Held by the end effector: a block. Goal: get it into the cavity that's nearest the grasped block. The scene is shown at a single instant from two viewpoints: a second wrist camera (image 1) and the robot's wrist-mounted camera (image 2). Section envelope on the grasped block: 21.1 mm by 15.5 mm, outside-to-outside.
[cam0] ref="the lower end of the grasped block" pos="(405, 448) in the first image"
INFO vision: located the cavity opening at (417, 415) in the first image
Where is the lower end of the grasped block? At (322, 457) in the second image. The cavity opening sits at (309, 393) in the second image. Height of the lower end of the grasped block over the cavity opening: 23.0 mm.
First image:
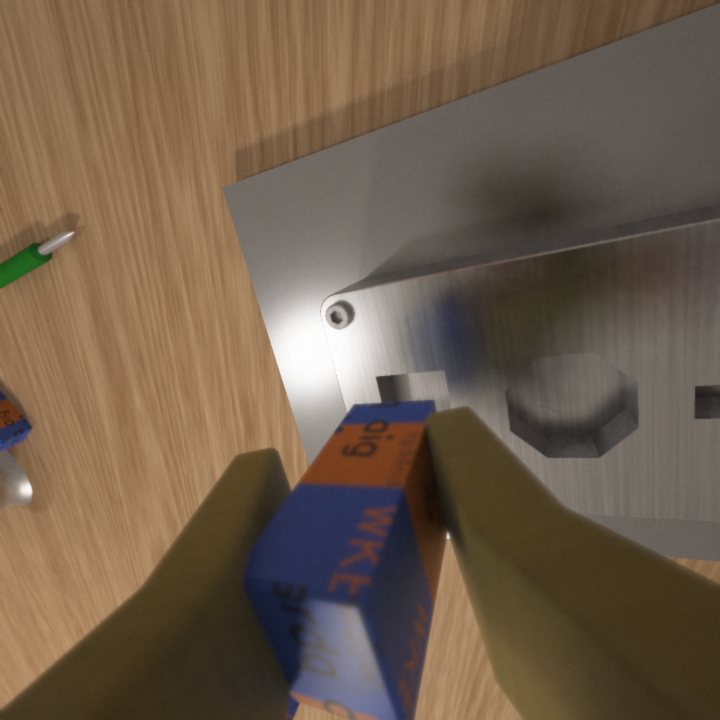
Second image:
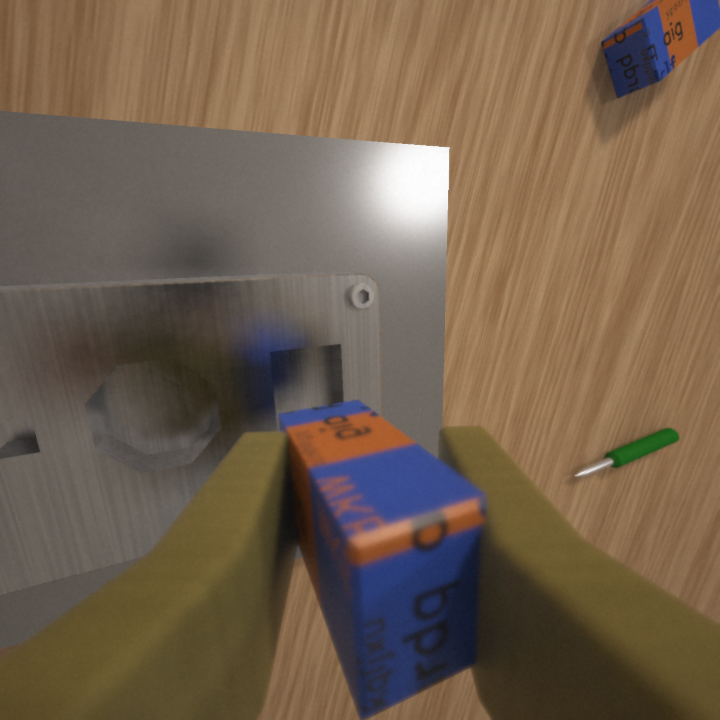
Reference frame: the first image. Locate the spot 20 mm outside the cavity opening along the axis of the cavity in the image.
(397, 461)
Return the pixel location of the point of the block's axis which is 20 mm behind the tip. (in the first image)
(372, 529)
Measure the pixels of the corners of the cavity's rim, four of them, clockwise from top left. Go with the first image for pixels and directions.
(375, 376), (444, 370), (459, 454), (393, 454)
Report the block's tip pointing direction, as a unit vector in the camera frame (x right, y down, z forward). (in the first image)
[0.34, -0.40, 0.85]
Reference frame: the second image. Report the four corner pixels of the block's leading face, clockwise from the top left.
(281, 415), (353, 402), (359, 493), (291, 512)
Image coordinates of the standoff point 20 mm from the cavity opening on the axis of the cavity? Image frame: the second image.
(333, 423)
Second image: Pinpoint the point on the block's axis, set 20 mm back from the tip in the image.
(361, 513)
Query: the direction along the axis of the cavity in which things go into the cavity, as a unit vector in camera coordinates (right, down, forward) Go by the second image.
[-0.36, -0.23, 0.90]
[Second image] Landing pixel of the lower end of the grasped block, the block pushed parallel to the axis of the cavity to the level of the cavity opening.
(297, 414)
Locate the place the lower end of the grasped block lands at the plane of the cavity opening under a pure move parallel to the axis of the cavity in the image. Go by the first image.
(427, 396)
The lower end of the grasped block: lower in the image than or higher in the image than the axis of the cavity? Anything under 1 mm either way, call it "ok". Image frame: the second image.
Lower
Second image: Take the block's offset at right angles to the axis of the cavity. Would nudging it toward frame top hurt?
No
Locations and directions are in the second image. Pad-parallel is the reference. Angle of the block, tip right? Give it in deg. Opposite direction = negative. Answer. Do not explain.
-22
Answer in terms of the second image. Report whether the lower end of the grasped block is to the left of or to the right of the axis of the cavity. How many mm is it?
3.3 mm left
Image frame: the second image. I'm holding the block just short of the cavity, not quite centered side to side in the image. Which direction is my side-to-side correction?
Rightward.
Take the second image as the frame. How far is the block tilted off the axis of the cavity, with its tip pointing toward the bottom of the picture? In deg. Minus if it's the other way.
3
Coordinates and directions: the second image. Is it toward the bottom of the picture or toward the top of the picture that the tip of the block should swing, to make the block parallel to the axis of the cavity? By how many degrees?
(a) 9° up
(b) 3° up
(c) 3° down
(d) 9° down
b
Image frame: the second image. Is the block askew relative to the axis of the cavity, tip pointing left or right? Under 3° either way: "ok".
ok
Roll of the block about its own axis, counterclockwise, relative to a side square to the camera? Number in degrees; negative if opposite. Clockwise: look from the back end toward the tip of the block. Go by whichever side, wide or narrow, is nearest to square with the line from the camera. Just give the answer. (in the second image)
-27
